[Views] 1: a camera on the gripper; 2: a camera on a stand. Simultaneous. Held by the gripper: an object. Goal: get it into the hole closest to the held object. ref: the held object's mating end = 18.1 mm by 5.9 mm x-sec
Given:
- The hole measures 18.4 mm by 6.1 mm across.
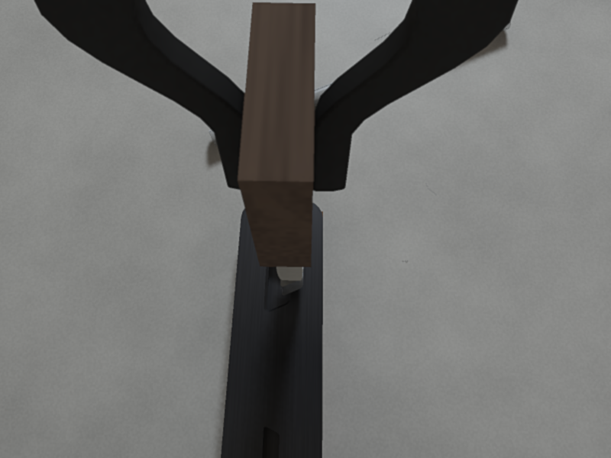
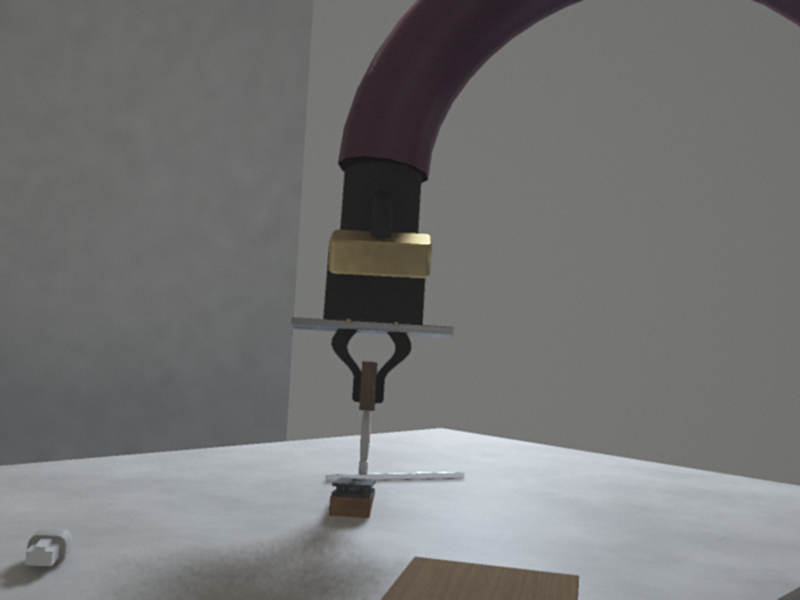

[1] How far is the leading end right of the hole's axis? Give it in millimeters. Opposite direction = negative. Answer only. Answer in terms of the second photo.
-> 4.6
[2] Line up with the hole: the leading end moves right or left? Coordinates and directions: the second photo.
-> left
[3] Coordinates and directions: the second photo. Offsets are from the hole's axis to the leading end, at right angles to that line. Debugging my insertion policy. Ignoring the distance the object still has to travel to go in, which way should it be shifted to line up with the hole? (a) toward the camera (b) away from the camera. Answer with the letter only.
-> a
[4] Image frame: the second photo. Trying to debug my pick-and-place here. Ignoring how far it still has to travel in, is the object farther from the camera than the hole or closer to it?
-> Farther
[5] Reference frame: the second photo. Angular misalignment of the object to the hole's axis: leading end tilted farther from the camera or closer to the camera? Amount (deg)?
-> 2.3 degrees farther
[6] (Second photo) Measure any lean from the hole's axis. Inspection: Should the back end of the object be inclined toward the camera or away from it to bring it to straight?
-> The back end should be inclined 2.3° away from the camera.
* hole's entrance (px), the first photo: [278, 279]
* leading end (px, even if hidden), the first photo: [293, 265]
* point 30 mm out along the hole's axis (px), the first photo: [272, 236]
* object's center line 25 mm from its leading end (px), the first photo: [290, 232]
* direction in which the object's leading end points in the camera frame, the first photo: [-0.01, 0.40, 0.92]
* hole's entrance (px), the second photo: [356, 479]
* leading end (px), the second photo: [362, 473]
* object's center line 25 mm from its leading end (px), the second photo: [365, 438]
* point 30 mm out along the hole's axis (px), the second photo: [358, 437]
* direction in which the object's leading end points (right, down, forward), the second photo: [-0.06, 0.99, -0.11]
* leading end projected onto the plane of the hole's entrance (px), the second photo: [362, 480]
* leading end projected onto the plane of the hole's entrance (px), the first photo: [293, 271]
